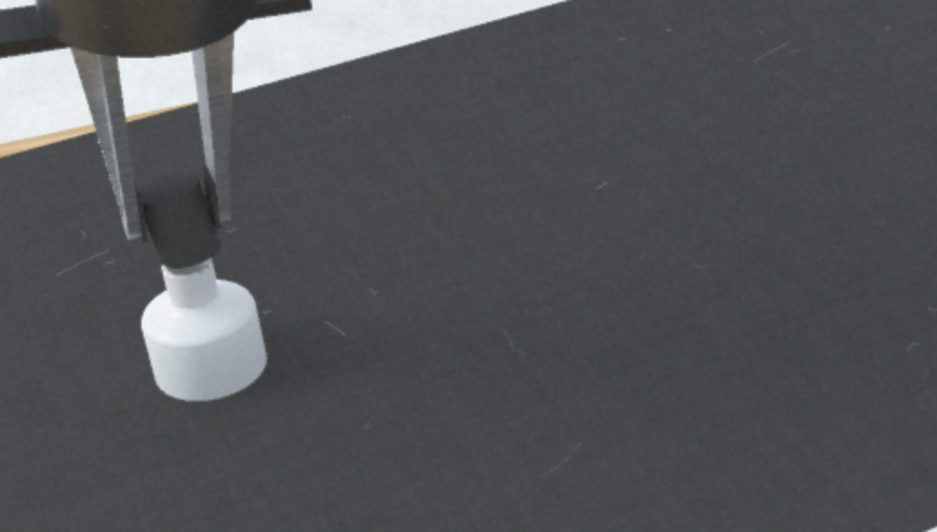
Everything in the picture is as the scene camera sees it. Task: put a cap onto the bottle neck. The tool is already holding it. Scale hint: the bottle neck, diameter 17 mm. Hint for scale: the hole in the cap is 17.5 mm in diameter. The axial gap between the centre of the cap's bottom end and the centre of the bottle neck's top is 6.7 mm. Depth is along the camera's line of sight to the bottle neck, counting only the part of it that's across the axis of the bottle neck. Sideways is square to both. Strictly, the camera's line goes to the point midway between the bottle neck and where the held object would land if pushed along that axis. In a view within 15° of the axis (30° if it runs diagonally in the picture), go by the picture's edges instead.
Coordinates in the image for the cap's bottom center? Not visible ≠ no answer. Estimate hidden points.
(191, 252)
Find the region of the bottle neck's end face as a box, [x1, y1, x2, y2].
[161, 249, 211, 277]
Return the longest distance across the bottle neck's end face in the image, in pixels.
51
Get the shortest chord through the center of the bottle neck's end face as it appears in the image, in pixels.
27
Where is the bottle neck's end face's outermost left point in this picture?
(161, 268)
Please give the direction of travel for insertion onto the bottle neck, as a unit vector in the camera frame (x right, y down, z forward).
[0.02, 0.81, 0.59]
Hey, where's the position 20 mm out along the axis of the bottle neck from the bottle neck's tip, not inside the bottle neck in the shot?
(175, 215)
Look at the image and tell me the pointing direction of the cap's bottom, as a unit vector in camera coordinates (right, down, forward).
[0.17, 0.84, 0.52]
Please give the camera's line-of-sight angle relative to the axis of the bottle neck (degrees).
57
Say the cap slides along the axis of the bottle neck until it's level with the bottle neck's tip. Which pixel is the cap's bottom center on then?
(195, 268)
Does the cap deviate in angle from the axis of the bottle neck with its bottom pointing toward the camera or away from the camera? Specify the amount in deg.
7 degrees toward
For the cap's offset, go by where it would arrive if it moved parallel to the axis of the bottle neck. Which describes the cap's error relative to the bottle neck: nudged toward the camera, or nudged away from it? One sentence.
It's nudged toward the camera.
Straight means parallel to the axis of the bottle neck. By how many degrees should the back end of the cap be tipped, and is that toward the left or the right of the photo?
6°, toward the right.
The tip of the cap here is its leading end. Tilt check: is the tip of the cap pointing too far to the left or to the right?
right
